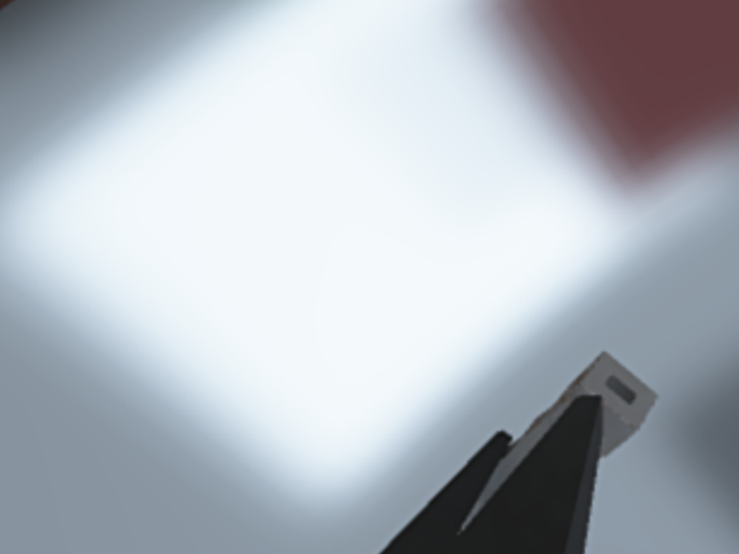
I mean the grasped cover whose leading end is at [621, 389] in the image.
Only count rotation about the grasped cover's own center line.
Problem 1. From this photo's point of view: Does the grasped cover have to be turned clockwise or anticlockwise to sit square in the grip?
Anticlockwise
